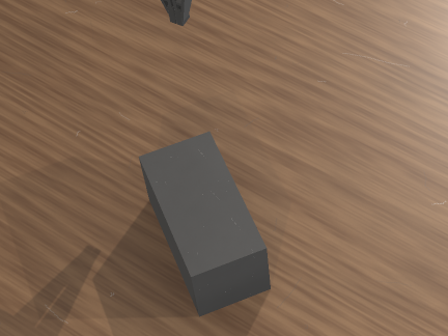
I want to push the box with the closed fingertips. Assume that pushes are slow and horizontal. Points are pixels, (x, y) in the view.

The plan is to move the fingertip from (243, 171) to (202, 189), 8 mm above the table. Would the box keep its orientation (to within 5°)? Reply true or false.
false

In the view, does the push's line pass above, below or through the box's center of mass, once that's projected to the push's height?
Above it

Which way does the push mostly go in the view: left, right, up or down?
left
